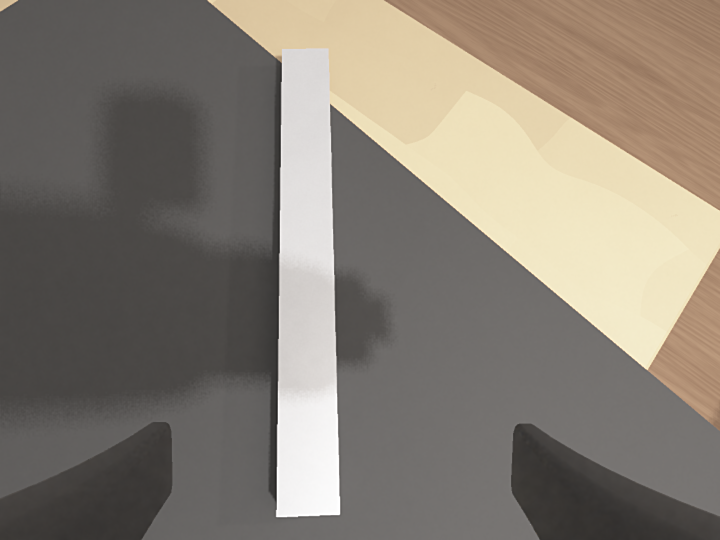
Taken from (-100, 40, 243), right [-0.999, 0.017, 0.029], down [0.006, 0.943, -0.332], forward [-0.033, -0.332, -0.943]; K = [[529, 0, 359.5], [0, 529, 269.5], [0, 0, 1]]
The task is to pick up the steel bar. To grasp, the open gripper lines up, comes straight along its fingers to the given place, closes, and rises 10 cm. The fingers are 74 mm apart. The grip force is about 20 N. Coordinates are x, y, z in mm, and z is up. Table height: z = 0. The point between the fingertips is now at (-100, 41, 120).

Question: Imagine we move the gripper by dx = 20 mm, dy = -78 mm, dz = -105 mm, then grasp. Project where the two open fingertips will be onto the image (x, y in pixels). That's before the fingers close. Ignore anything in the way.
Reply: (216, 274) and (380, 276)

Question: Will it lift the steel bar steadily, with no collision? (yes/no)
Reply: yes

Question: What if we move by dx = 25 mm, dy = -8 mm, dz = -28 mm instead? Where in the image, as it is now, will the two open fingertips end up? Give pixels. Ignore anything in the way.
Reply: (112, 426) and (386, 427)

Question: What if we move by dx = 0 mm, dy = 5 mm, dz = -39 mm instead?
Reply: (212, 475) and (472, 475)
